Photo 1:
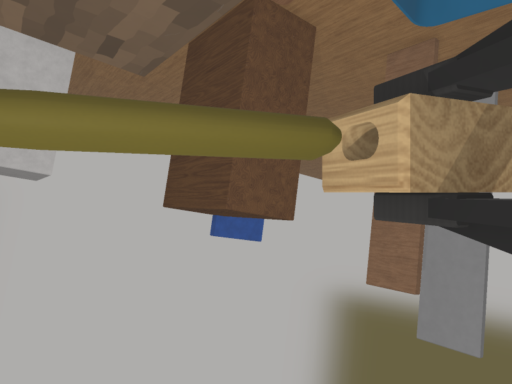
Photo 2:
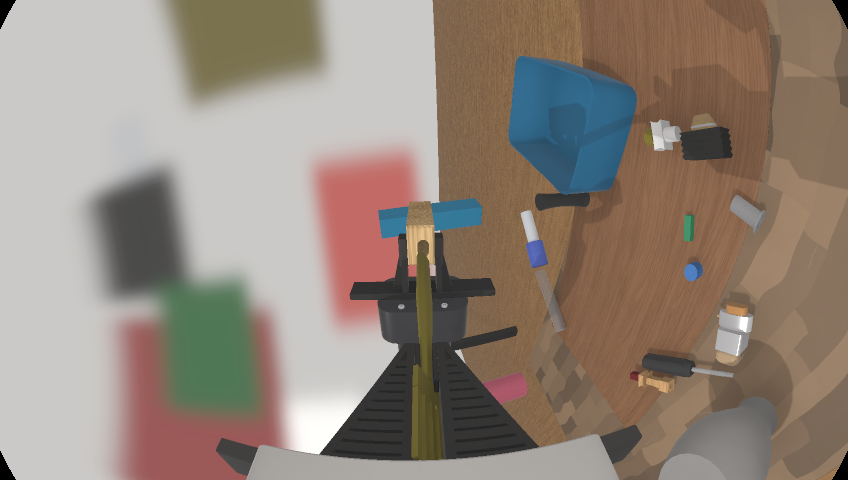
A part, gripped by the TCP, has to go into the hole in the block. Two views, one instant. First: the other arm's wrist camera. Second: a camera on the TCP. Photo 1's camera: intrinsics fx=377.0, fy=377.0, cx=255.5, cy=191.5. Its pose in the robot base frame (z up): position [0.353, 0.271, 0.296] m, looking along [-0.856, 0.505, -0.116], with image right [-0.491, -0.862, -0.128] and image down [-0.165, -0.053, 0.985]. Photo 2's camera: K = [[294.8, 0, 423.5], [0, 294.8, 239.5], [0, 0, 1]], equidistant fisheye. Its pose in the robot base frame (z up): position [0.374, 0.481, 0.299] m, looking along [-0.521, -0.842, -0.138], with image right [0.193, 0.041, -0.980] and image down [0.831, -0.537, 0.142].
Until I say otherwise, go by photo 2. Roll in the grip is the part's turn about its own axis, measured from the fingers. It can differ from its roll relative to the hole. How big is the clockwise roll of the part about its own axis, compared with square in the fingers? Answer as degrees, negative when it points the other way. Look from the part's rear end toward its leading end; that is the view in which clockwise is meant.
-25
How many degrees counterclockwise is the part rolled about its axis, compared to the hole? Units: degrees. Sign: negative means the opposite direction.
25
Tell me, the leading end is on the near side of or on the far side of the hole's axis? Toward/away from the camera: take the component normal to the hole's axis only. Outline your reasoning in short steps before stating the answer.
Photo 2: leading end at (422, 257), hole at (423, 248)
Photo 1: leading end at (332, 140), hole at (359, 141)
Let g be the gap along the axis, d the offset away from photo 2's camera, and s the offset to the right in photo 2
s ≈ -0.5 mm
In photo 2 it looks 6.1 mm out along the axis: 0.39 g + 0.92 d = 6.1
In photo 1 it looks 5.6 mm out along the axis: 0.79 g - 0.61 d + 0.1 s = 5.6
Solving: g = 9.2 mm, d = 2.7 mm
Final answer: far side
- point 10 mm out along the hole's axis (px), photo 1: (323, 139)
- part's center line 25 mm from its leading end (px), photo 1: (224, 133)
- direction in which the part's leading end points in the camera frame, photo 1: [0.92, 0.00, 0.39]
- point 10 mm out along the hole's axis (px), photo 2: (423, 253)
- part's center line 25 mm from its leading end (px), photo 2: (423, 273)
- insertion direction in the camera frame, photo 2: [-0.02, -0.36, 0.93]
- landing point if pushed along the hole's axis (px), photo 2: (422, 251)
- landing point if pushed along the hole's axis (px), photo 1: (366, 142)
